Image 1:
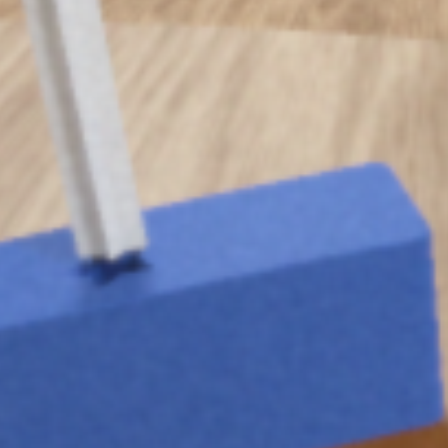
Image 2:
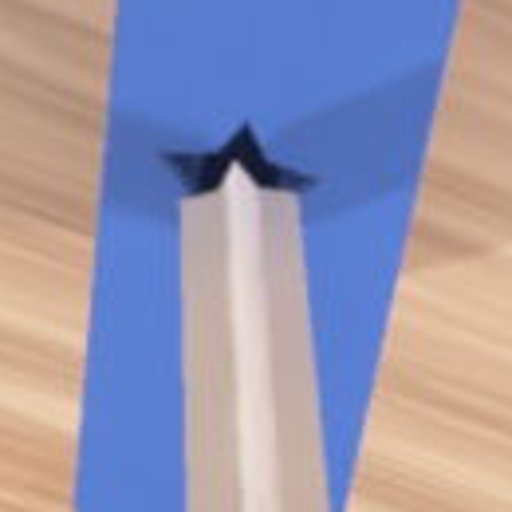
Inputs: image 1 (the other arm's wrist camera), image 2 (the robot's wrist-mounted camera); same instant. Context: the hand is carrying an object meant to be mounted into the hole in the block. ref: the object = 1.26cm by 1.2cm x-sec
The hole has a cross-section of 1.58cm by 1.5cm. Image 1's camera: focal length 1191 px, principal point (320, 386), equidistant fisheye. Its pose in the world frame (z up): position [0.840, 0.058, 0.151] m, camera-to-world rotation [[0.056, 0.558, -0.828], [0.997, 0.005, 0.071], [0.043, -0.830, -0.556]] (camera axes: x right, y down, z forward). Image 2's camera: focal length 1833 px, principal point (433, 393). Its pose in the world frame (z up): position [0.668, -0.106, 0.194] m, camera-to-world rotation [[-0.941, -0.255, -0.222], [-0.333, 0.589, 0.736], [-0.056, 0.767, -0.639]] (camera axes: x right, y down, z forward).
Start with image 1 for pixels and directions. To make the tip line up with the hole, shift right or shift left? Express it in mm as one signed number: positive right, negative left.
-1.2
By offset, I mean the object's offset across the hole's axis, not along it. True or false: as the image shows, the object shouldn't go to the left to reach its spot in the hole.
False
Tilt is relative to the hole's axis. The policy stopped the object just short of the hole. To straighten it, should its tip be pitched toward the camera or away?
Its tip should be pitched away from the camera.
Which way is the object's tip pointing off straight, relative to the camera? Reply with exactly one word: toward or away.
toward
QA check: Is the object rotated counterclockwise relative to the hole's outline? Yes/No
Yes
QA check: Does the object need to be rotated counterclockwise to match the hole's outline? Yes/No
No
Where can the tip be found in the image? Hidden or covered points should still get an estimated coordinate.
(114, 248)
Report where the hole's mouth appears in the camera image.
(110, 262)
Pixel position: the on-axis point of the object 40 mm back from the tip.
(68, 33)
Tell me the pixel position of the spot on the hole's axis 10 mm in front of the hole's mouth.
(99, 214)
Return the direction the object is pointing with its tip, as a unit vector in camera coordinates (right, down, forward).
[0.14, 0.88, 0.46]
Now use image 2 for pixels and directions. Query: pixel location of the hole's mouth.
(236, 188)
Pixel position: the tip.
(240, 210)
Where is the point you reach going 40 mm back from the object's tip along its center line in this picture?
(256, 469)
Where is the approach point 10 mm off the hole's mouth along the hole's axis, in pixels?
(226, 242)
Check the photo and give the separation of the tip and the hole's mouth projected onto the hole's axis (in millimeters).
2.3 mm
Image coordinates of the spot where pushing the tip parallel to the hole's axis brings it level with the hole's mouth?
(242, 198)
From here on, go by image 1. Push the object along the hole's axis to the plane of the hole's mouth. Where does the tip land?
(117, 259)
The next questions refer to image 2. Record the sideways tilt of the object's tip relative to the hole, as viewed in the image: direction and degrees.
Left, 8°
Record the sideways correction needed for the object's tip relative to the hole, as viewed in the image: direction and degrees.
Right, 8°
